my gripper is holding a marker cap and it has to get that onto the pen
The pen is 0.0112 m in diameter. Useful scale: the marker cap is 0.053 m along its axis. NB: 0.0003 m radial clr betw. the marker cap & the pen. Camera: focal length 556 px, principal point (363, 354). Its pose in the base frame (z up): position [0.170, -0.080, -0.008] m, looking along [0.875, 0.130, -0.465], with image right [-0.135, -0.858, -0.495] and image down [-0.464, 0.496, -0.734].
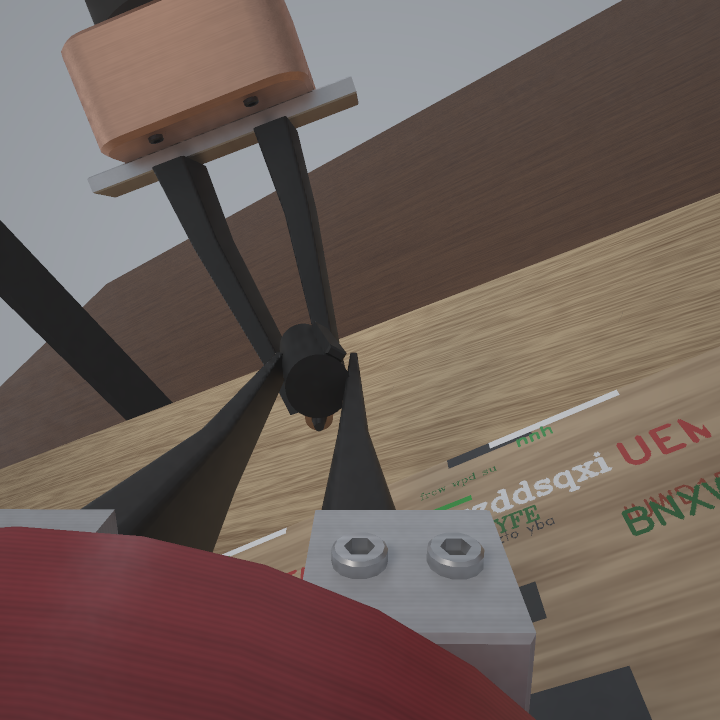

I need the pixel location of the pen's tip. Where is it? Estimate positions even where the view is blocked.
(319, 427)
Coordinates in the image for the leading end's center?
(303, 346)
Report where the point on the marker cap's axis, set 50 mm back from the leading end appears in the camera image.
(317, 383)
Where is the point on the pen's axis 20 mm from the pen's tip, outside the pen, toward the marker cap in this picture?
(319, 458)
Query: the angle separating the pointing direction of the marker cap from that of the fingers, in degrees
12°
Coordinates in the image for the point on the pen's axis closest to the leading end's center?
(319, 430)
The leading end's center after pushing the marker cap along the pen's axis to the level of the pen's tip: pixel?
(303, 344)
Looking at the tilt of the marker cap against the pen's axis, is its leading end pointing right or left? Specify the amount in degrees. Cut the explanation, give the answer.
Left, 5°
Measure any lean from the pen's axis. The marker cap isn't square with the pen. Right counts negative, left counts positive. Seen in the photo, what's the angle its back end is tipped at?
-5°
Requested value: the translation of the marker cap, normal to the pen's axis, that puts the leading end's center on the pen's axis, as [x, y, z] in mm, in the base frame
[-3.3, 12.3, -29.0]
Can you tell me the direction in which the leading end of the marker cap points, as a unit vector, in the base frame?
[0.96, 0.18, -0.23]
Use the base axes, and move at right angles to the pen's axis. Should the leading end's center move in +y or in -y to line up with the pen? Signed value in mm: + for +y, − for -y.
12.3
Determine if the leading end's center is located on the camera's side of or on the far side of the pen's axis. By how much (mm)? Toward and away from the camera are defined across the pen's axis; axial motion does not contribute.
Camera's side, 31.1 mm
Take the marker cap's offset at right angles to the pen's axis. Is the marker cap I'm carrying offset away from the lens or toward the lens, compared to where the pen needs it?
It's offset toward the lens.
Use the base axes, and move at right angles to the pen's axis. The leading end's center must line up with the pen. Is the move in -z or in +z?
-z
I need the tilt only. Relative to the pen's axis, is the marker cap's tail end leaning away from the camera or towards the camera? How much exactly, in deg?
Towards, 11°
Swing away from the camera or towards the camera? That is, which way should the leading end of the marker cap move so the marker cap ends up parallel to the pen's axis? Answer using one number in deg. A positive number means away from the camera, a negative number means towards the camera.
-11
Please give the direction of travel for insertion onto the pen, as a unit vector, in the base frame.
[0.99, 0.00, -0.11]
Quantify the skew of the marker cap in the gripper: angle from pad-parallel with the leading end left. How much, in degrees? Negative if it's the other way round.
11
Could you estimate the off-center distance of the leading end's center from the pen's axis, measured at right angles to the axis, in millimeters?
31.7 mm
